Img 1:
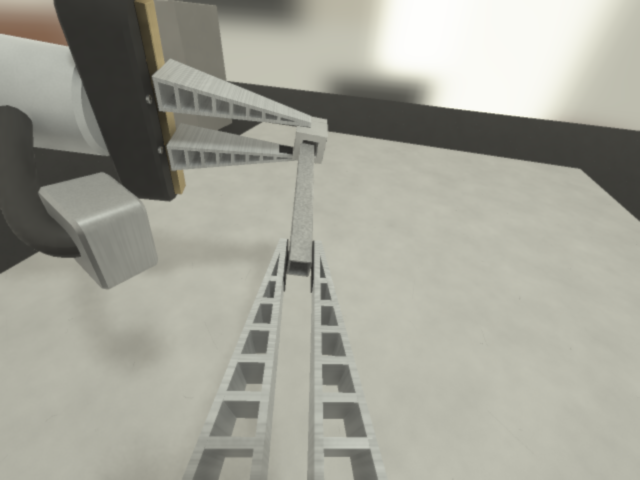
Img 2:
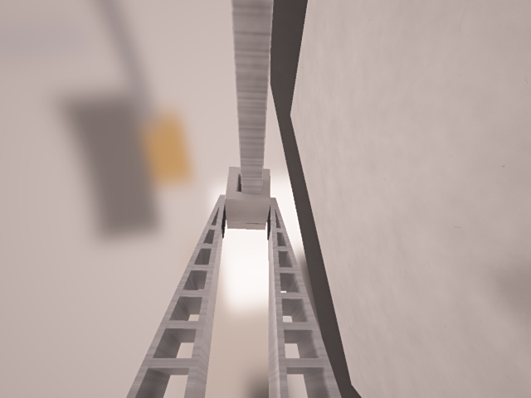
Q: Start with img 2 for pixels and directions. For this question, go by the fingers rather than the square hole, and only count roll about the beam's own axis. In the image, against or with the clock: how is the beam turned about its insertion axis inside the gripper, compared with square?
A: with the clock

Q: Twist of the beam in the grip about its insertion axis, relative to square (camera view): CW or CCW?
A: CW

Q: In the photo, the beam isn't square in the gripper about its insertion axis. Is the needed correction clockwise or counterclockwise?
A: Counterclockwise

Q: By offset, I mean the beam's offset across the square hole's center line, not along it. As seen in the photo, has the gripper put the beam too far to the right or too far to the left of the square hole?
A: It has put it too far to the right.

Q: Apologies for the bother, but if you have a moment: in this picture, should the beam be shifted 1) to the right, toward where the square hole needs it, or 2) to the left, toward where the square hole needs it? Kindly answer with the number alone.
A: 2

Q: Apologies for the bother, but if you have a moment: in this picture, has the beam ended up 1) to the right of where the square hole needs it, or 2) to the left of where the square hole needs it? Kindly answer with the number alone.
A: 1

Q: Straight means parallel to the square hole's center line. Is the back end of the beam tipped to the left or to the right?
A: left

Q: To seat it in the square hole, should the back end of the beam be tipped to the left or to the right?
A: right

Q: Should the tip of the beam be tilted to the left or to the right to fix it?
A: The tip should be tilted to the left.

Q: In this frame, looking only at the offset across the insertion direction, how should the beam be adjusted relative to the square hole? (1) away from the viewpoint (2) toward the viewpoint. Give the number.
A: 1

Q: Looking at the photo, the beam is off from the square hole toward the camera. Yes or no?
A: Yes
